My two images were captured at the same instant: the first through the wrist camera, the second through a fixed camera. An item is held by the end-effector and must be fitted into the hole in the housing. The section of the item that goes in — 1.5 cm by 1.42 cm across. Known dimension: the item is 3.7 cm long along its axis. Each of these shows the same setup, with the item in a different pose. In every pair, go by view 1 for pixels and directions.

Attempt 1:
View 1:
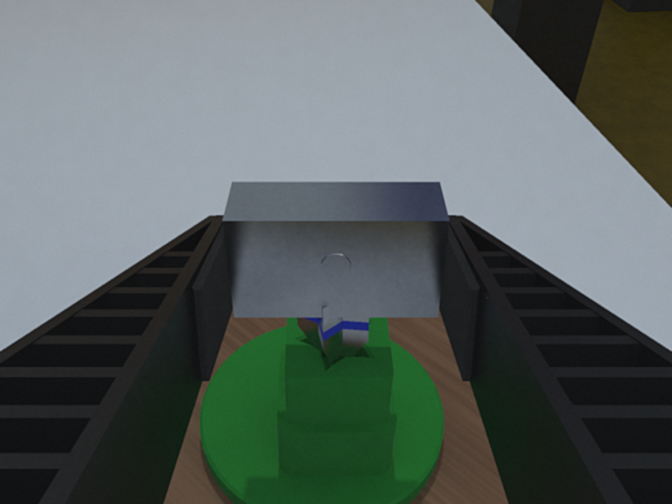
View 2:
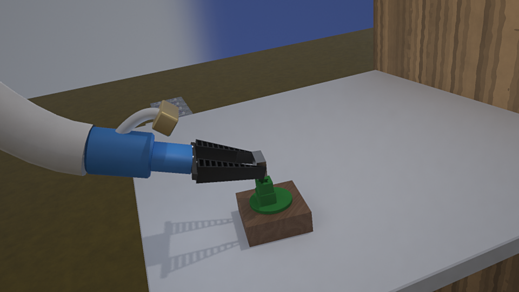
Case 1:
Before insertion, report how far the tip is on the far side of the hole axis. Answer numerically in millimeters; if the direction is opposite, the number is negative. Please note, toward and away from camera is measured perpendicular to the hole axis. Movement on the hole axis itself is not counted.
-4.0

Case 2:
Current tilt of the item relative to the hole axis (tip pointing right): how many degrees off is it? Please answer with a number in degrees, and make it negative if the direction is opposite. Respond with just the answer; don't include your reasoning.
+2

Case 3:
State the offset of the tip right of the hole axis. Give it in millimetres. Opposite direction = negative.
-0.3
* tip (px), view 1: x=336, y=349

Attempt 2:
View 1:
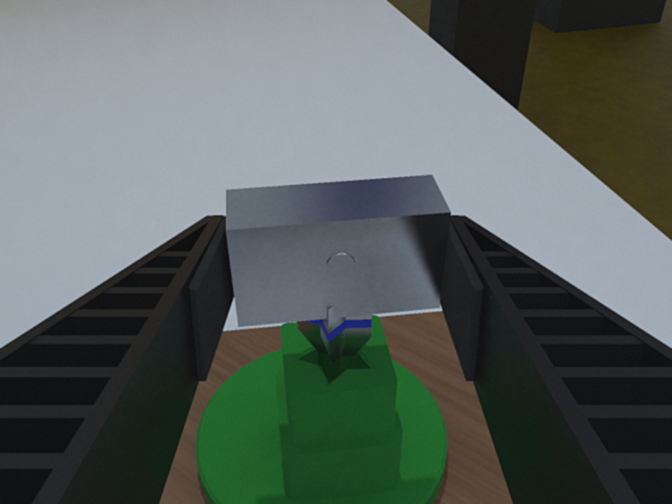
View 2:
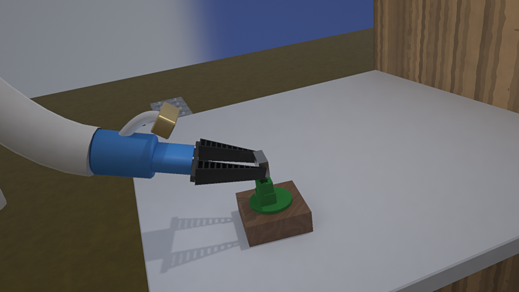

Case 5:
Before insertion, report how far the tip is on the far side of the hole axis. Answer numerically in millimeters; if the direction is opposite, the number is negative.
0.0

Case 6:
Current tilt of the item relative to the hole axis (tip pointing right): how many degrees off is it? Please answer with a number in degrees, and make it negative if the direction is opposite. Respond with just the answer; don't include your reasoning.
0

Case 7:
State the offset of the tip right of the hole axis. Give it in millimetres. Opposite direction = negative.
+0.1
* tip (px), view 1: x=336, y=349

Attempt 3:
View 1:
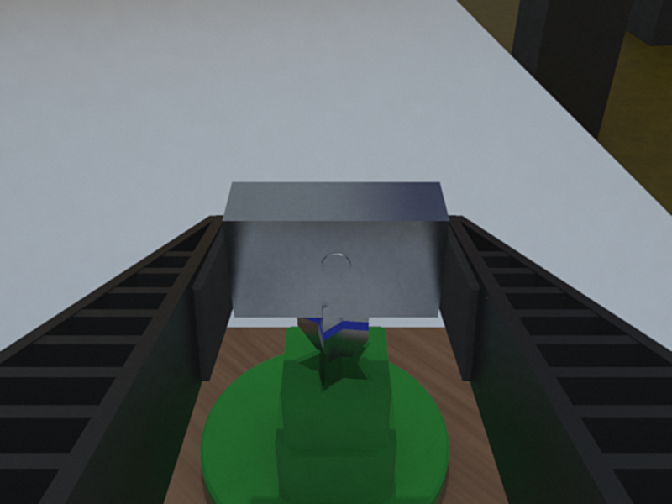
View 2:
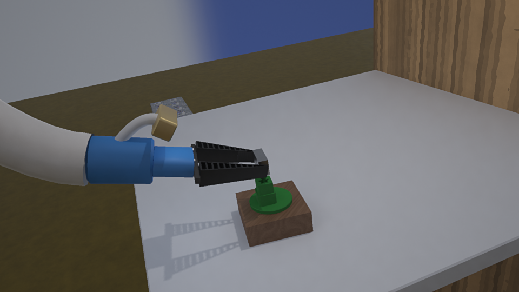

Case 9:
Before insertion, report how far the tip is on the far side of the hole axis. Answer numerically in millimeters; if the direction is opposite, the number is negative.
0.0

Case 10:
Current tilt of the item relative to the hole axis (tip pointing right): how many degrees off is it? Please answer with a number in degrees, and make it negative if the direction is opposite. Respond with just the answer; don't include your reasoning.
0

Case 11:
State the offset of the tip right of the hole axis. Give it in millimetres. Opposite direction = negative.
0.0
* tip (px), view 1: x=335, y=349

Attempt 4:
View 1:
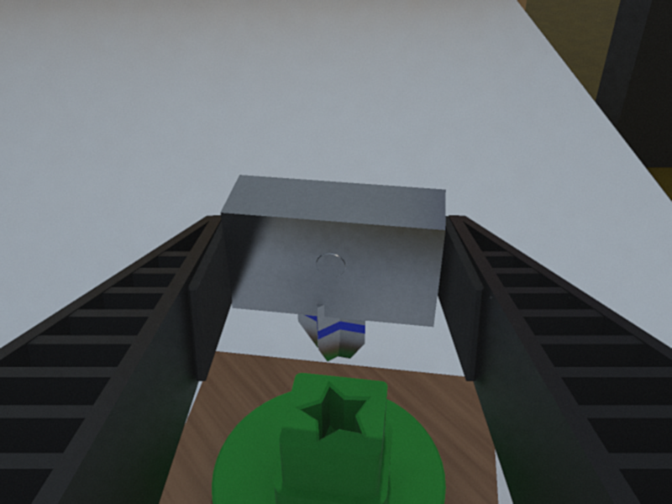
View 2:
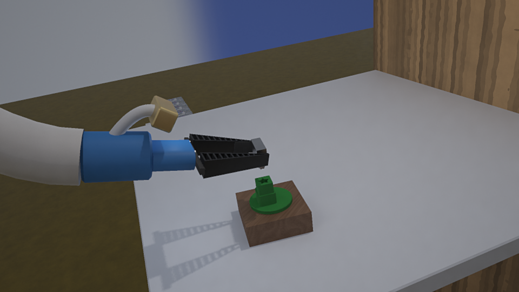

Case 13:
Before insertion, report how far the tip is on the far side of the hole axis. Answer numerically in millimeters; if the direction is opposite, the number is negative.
-0.1

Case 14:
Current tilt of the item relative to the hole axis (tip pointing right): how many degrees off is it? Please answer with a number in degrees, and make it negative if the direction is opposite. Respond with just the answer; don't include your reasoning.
0

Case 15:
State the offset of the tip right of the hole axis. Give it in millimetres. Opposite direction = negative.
+0.1
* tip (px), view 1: x=336, y=349

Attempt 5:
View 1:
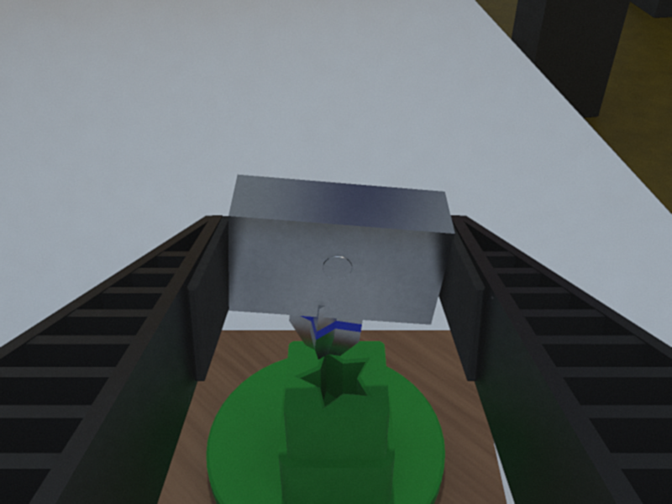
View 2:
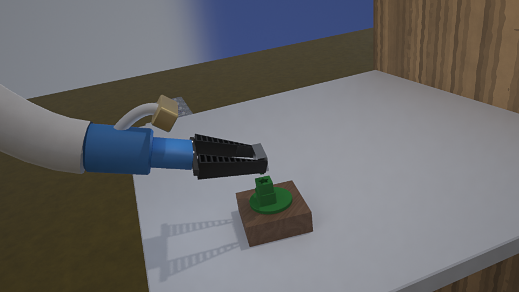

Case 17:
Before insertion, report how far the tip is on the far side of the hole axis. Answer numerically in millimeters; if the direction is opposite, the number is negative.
-0.7

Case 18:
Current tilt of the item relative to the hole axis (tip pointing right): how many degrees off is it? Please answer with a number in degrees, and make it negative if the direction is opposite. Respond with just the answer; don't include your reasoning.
-6

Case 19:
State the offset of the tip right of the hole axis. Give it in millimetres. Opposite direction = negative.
-2.6
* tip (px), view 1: x=324, y=346

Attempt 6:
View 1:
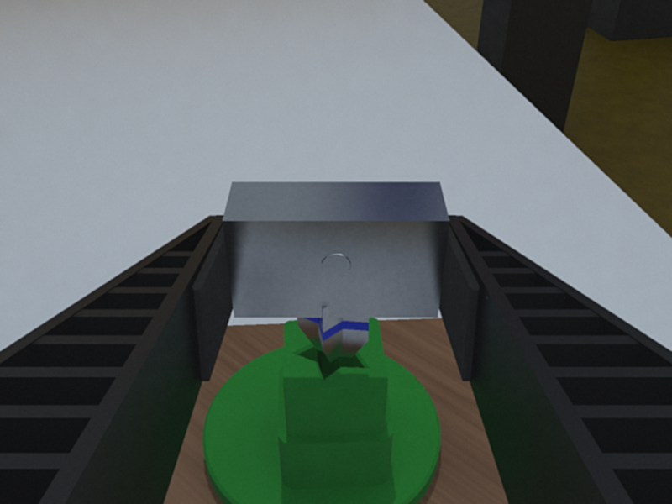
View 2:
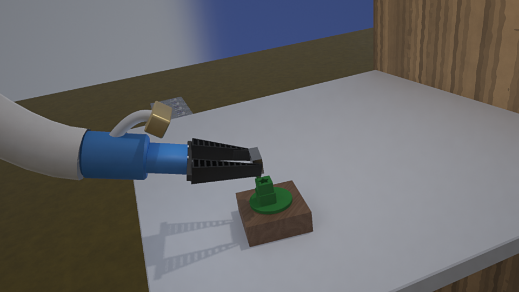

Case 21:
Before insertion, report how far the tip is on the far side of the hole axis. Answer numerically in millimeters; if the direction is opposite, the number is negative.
-6.5

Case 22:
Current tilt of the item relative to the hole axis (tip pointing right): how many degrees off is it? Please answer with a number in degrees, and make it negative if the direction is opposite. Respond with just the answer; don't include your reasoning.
0

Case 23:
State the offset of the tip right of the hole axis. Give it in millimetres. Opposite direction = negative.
+0.5
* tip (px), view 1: x=335, y=349
